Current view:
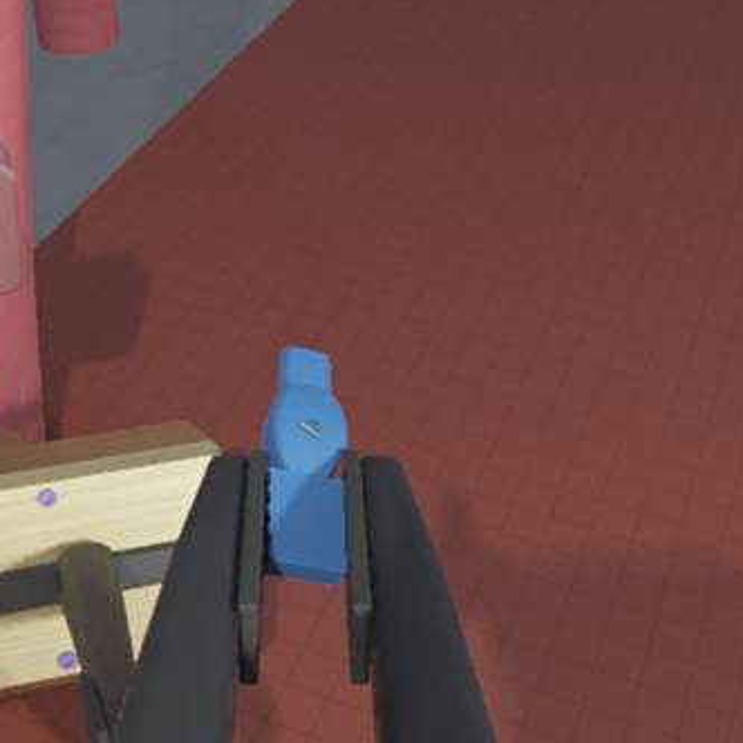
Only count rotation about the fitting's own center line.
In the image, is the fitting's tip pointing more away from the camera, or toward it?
Away
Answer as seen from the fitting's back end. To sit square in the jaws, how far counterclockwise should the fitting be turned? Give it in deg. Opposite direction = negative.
17.2
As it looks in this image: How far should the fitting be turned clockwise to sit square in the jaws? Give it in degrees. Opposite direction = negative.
-17.2
